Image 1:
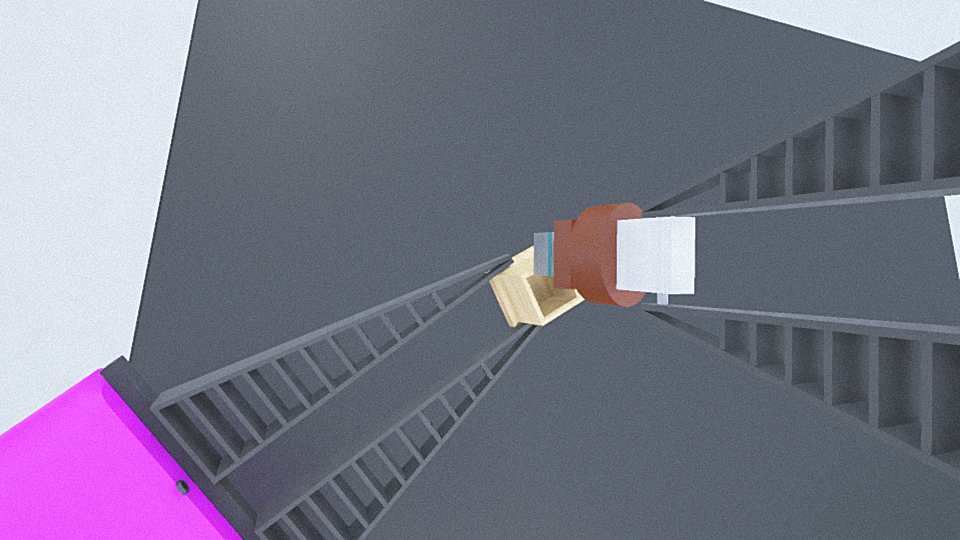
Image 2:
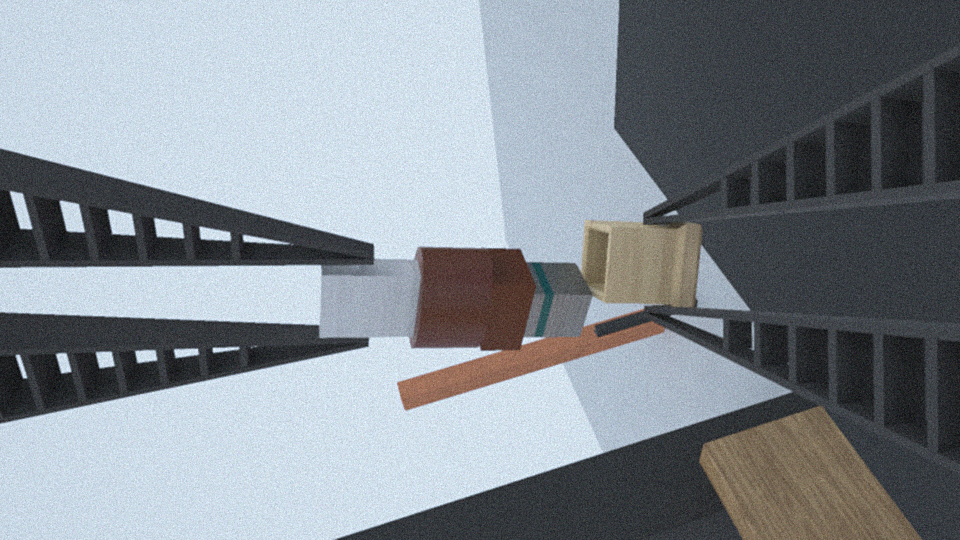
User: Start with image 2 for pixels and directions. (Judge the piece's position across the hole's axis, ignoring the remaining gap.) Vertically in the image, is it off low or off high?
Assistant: Low

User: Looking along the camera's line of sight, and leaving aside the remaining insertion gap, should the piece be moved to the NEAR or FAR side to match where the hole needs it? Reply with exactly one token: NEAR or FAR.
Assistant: NEAR

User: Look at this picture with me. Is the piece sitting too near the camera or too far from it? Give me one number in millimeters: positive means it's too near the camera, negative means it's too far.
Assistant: -4.8 mm

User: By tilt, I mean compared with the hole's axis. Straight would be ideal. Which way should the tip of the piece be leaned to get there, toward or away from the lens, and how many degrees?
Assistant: Toward the lens, 2°

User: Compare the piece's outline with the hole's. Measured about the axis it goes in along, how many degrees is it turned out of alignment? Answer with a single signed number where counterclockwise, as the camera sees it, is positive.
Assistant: -27 degrees
